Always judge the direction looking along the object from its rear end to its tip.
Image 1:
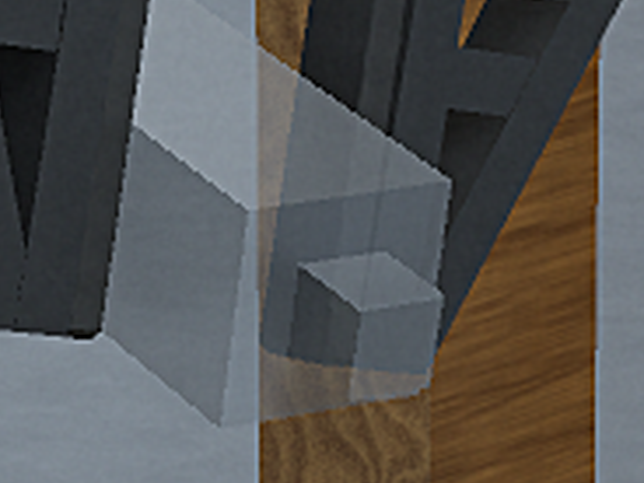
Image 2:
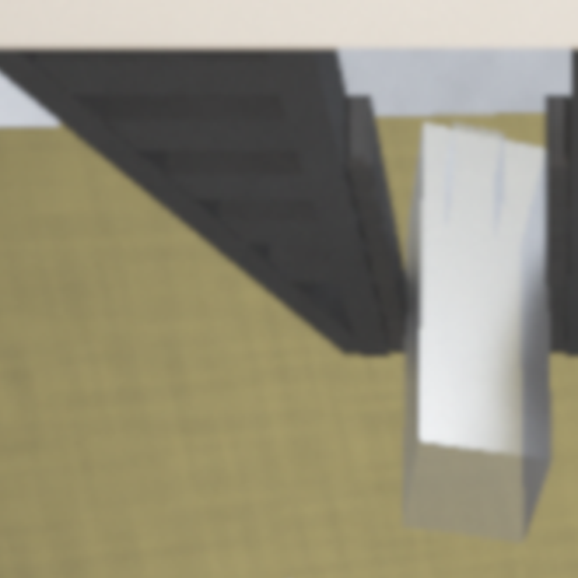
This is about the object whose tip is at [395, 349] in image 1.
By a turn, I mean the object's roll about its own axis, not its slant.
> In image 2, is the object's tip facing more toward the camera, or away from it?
Away
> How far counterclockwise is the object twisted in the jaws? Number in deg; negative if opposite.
-14
